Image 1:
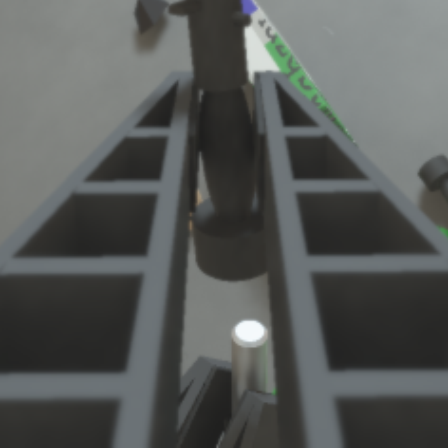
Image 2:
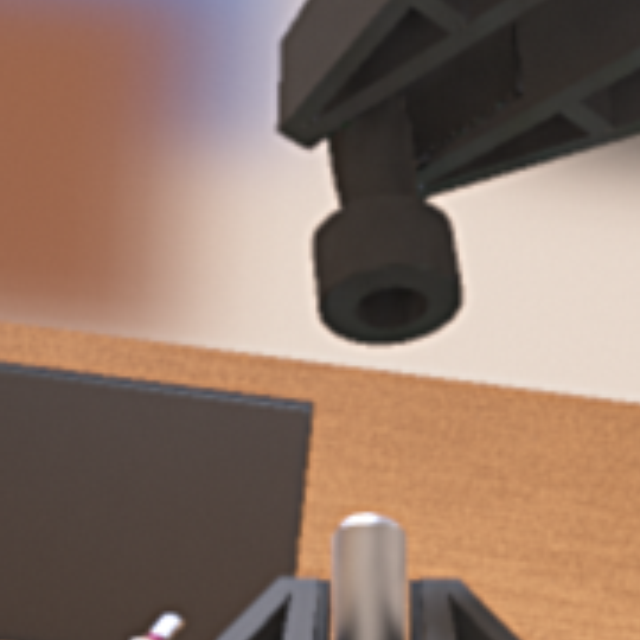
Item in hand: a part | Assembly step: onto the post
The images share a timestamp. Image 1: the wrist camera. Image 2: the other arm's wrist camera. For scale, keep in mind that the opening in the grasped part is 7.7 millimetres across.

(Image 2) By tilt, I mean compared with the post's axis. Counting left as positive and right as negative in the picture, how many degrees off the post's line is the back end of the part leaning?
5.8°

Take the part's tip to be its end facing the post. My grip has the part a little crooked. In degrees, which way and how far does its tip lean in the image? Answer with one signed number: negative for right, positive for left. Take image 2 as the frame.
-5.8°

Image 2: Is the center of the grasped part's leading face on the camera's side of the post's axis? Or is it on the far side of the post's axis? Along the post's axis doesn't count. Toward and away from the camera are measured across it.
Camera's side

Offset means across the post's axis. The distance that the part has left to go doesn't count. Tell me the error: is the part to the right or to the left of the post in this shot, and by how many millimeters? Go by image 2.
To the right, 2.3 millimeters

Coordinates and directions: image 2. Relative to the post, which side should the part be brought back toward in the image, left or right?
Left
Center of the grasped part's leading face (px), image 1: (237,255)
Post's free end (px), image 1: (249,330)
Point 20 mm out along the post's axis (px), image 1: (250,244)
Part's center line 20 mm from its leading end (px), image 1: (228,155)
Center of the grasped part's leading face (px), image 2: (391,308)
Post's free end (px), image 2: (369,528)
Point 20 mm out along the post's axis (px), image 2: (369,356)
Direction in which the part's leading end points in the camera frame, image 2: [0.10, 0.87, -0.48]
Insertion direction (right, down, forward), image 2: [0.00, 0.87, -0.49]
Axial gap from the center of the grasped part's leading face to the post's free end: 22.0 mm
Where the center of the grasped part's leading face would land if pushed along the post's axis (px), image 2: (393,501)
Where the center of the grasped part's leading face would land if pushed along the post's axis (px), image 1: (237,353)

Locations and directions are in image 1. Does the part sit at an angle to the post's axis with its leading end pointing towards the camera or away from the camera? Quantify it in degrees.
3.4° towards

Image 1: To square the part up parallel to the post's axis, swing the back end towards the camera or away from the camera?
Towards
